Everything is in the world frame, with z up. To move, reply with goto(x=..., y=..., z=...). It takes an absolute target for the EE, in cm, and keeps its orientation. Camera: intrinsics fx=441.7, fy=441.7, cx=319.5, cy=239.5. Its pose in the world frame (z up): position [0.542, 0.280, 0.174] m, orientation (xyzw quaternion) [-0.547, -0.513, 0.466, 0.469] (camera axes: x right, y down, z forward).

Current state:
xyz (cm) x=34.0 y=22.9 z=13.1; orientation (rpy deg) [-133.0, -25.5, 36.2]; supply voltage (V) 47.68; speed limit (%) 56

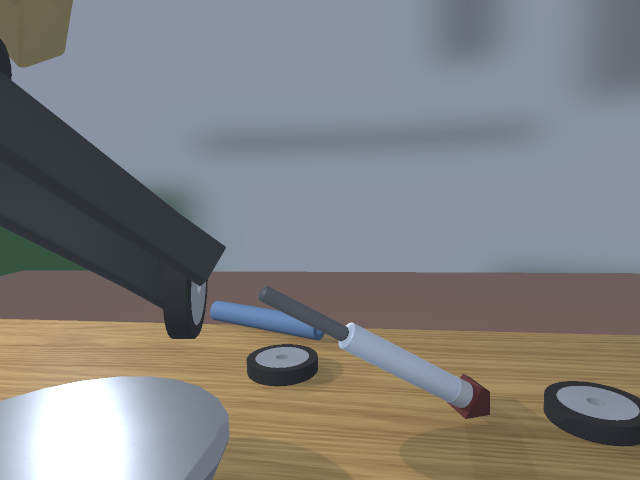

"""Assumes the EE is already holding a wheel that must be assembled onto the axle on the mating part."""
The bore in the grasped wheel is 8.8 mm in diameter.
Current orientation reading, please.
[-133.0, -25.5, 36.2]
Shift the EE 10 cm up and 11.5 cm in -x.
goto(x=22.5, y=22.9, z=23.1)
